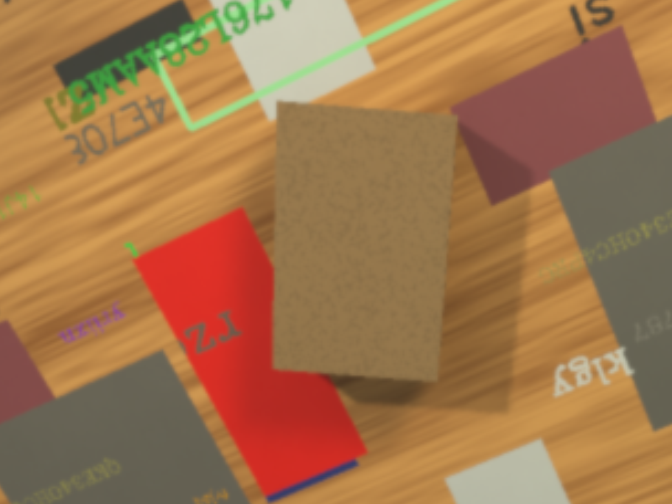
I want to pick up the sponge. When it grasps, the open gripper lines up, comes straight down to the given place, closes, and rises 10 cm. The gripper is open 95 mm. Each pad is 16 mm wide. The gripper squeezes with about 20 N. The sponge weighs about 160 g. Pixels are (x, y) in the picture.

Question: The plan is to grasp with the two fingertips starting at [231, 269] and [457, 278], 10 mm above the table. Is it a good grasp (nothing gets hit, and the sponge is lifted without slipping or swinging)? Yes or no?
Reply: Yes
